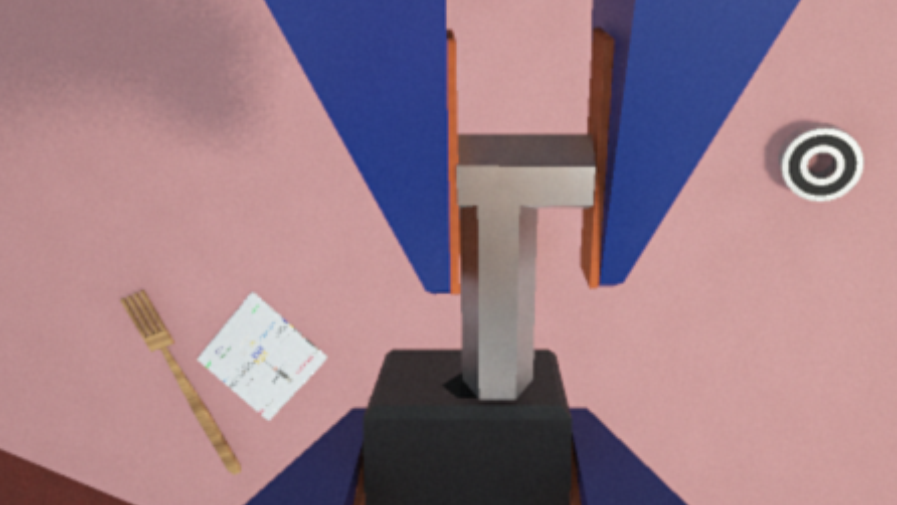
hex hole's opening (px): (476,385)
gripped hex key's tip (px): (497,382)
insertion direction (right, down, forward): [0.00, 0.99, 0.16]
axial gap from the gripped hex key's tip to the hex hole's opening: 2.0 mm
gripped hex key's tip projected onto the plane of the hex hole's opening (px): (497,396)
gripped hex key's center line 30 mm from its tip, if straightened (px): (498,163)
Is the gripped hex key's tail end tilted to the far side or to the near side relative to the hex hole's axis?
near side
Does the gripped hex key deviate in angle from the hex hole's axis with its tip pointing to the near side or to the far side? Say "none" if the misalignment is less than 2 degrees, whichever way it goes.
far side
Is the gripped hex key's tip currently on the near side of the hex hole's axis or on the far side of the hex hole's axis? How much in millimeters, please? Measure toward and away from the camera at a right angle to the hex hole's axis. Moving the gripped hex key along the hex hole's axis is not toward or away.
near side, 3.6 mm
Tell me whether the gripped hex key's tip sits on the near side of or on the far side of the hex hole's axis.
near side
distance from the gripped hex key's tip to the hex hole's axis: 4.6 mm
